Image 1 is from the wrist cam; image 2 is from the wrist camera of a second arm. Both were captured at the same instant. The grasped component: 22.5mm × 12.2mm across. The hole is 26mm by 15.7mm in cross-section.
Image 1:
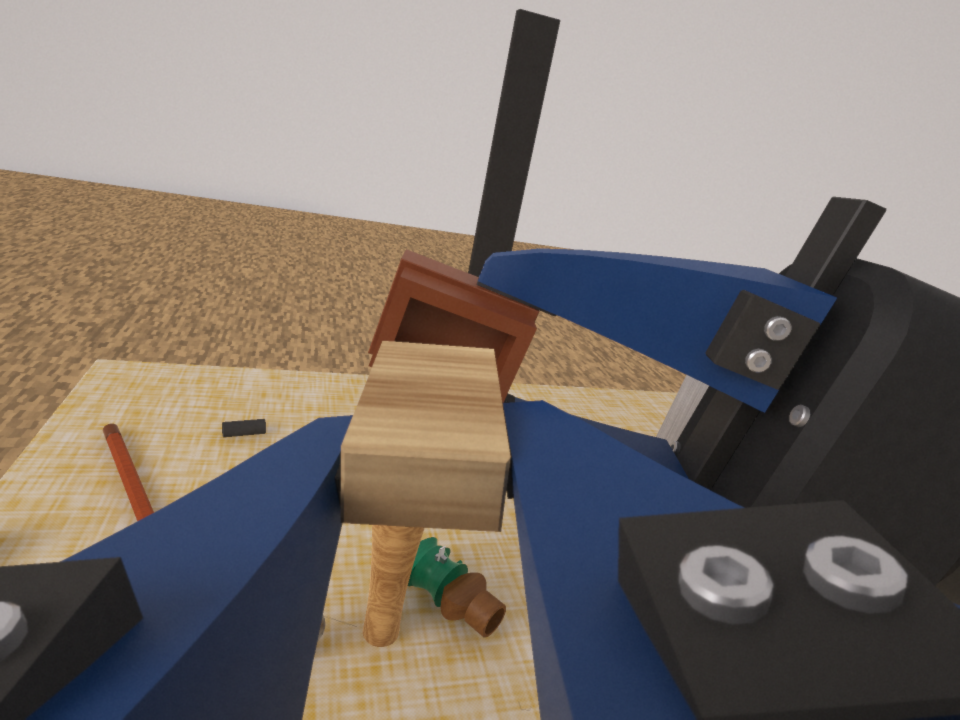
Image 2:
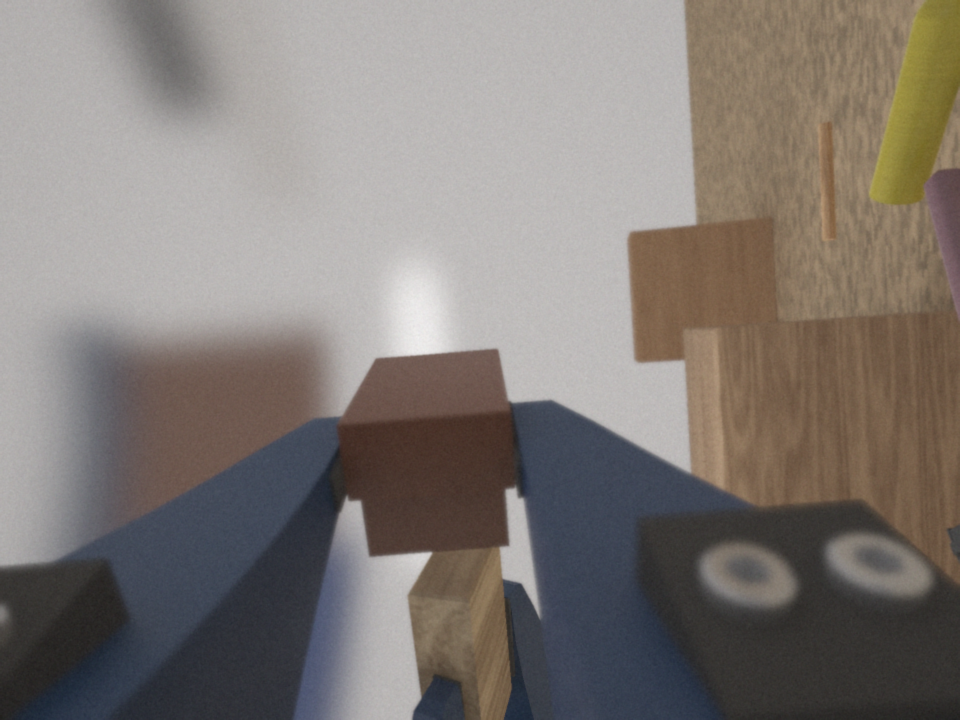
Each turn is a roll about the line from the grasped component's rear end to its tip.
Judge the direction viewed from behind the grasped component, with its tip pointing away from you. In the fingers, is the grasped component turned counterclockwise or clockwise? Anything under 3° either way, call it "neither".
Clockwise

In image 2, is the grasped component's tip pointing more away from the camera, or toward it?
Toward
